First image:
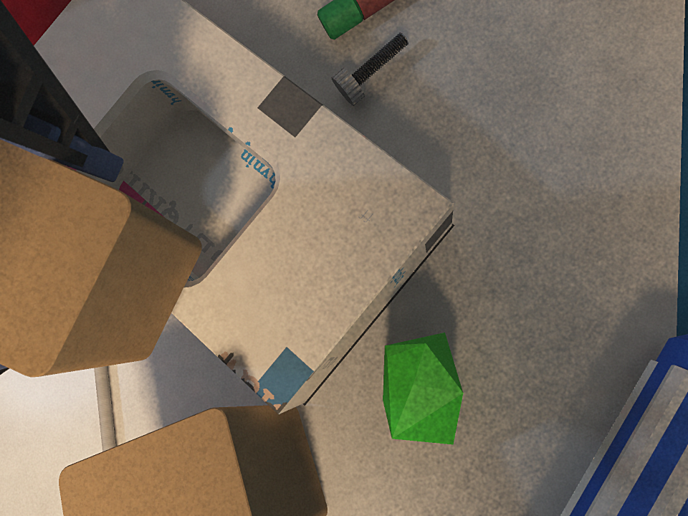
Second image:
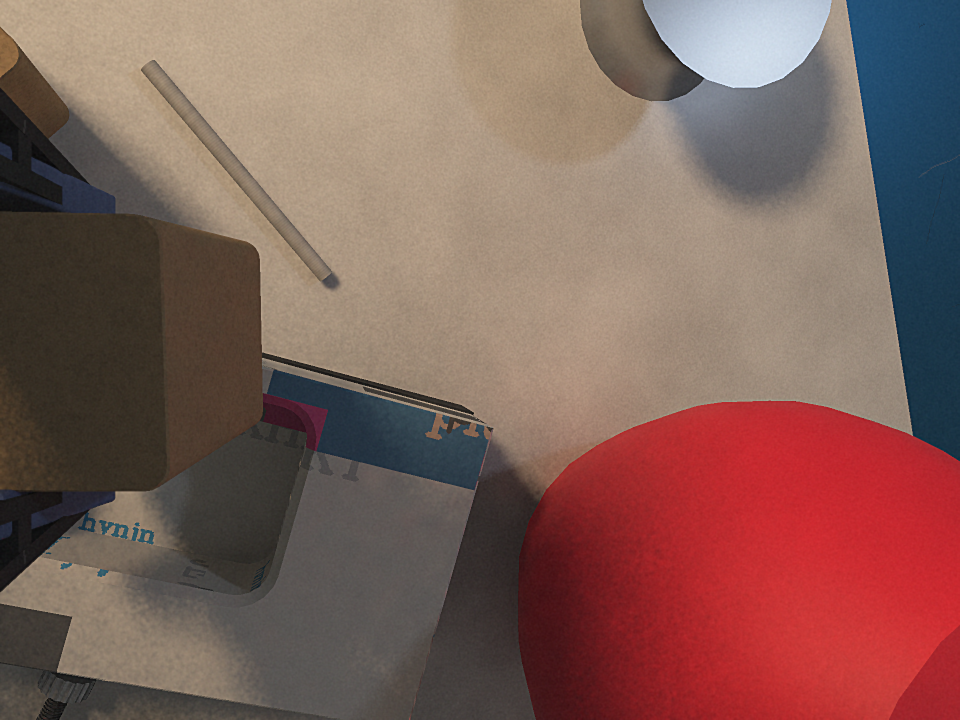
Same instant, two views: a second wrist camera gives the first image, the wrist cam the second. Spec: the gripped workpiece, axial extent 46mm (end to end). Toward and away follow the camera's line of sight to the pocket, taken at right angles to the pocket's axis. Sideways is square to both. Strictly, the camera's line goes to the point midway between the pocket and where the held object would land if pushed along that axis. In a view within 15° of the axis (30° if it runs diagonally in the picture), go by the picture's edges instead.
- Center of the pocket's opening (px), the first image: (168,174)
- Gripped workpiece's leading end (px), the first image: (94,264)
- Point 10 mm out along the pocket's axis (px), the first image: (149,163)
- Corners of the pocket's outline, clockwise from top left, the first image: (151,67), (283,174), (186,290), (62,175)
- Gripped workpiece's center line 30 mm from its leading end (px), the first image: (24,246)
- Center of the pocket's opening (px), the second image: (155,480)
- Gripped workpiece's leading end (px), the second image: (132,334)
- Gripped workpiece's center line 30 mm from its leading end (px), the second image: (42,345)
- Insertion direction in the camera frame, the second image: [-0.21, -0.06, 0.98]
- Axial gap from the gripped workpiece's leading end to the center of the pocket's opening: 13.2 mm
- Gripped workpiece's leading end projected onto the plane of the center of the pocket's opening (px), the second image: (149,333)
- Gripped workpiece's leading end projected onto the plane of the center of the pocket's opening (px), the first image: (124,271)

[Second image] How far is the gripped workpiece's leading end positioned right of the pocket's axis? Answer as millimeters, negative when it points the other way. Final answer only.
-0.4

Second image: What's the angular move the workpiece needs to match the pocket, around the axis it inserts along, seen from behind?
16 degrees clockwise

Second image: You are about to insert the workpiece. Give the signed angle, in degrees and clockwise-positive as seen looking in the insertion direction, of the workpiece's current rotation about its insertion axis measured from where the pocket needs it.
-16°

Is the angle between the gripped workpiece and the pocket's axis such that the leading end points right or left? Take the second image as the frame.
Right

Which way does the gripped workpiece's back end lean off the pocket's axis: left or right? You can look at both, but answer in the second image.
Left

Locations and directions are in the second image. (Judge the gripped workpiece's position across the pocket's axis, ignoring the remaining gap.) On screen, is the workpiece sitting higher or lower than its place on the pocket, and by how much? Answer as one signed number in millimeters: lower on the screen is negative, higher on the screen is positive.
+30.4 mm

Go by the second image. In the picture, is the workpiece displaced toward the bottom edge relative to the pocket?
No

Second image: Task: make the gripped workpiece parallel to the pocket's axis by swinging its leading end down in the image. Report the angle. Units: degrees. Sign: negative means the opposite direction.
3

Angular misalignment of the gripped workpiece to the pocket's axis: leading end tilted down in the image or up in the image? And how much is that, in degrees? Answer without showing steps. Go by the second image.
Up, 3°
